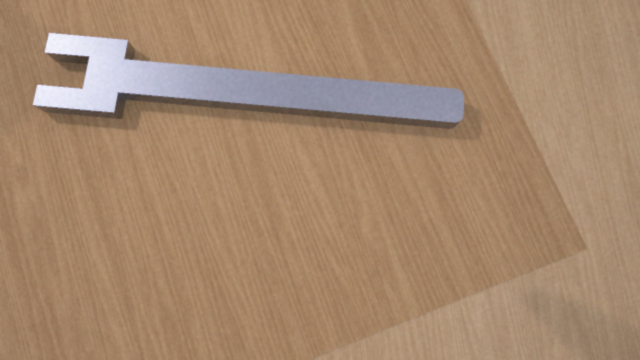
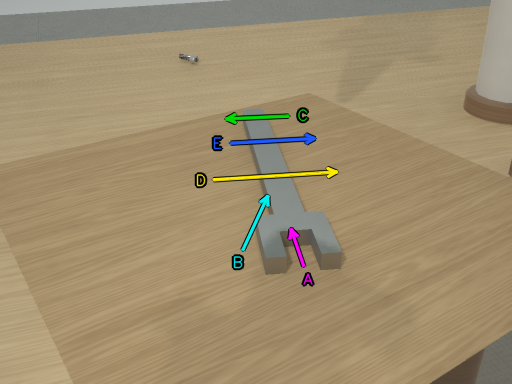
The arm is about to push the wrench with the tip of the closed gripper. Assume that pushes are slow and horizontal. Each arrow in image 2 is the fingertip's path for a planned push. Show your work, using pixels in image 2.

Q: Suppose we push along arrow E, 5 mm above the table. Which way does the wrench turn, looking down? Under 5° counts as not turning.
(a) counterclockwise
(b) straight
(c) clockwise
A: Center of mass: (274, 176)
Path: (231, 143) to (314, 138)
Looking along the push, its line passes 81 mm left of the center of mass.
Pushing on the left turns it clockwise.
Answer: c
